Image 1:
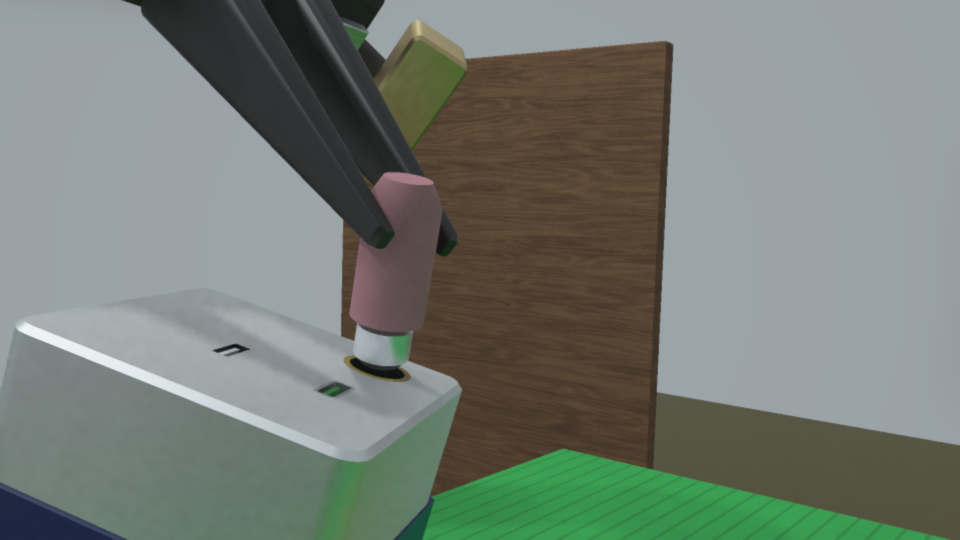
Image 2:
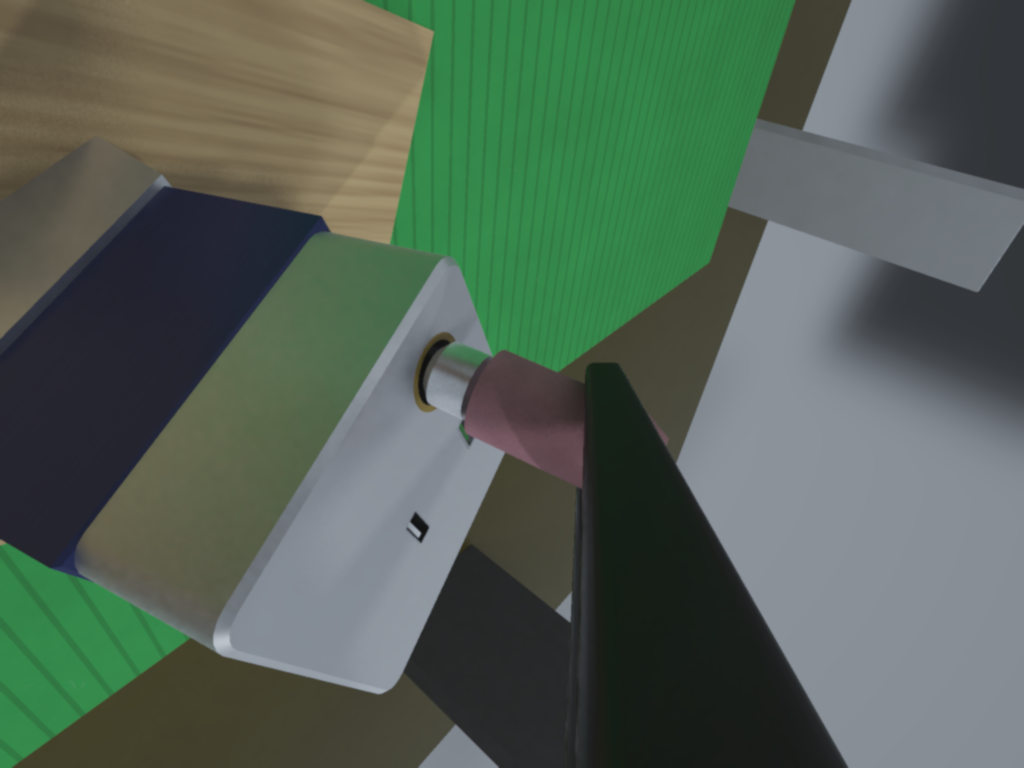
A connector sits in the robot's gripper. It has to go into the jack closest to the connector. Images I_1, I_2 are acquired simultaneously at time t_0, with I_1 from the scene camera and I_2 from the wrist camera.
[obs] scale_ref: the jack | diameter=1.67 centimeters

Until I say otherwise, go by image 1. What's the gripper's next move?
Tilt the connector's tail end 6.8° right and 7.6° away from the camera, pivoting on its tip. Move the connector 3 mm toward the camera. Then push it straight in.
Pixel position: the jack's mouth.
[377, 368]
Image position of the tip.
[379, 362]
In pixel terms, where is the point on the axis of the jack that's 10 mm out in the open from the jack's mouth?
[386, 336]
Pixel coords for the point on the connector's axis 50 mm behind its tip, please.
[405, 197]
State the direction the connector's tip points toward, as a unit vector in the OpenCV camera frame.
[-0.17, 0.94, 0.28]
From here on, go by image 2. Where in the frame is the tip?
[436, 369]
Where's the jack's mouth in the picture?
[437, 372]
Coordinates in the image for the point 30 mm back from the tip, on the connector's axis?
[549, 420]
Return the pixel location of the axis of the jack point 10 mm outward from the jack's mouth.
[472, 382]
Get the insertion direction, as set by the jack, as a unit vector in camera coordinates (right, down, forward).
[-0.90, -0.25, 0.36]
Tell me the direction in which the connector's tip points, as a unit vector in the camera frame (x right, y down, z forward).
[-0.89, -0.39, 0.25]
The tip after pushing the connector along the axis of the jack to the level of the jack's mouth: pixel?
[432, 368]
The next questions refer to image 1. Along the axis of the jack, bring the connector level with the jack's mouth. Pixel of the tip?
[378, 365]
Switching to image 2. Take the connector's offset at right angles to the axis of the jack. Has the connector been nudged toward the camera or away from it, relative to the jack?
Toward it
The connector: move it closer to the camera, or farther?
Farther
